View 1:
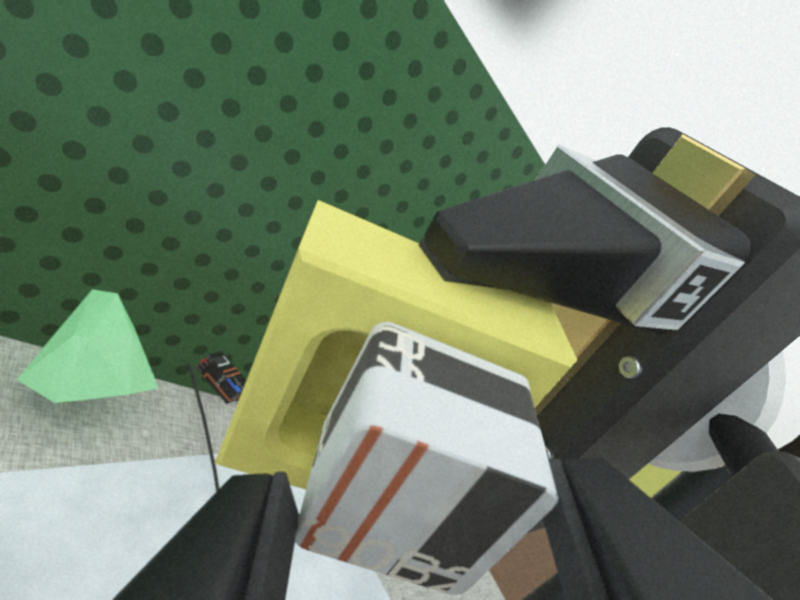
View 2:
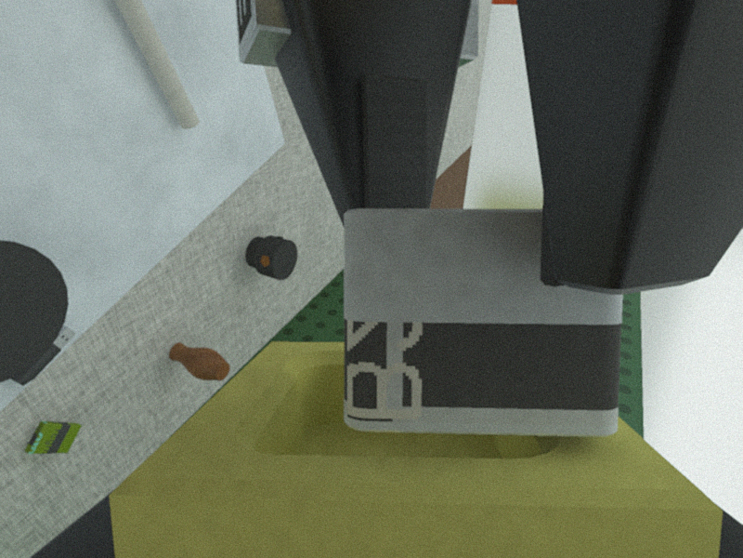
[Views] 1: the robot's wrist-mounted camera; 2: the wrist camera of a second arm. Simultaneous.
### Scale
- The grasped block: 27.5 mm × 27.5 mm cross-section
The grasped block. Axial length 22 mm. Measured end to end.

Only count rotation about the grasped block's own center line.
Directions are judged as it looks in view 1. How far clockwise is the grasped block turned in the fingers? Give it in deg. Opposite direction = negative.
27

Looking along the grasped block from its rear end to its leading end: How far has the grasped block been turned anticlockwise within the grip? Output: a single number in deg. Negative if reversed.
-27
